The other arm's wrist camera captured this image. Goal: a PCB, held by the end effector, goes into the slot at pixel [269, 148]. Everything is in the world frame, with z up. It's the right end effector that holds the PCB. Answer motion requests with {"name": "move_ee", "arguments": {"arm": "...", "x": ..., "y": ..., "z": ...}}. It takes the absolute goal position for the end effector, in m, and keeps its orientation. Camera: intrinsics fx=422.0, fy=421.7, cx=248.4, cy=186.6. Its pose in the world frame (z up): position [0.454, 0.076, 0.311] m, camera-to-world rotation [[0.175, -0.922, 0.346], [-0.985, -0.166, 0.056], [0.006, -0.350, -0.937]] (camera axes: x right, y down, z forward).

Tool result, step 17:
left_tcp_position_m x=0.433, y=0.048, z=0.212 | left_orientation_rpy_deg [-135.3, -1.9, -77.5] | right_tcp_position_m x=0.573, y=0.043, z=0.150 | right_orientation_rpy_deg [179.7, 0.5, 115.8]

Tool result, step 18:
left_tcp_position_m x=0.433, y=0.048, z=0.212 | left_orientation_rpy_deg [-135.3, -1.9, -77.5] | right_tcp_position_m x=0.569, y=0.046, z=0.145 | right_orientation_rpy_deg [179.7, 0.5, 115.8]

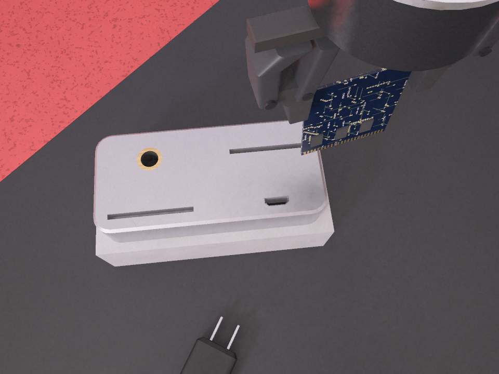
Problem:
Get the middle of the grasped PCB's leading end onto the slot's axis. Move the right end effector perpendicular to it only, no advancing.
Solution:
{"name": "move_ee", "arguments": {"arm": "right", "x": 0.570, "y": 0.087, "z": 0.145}}
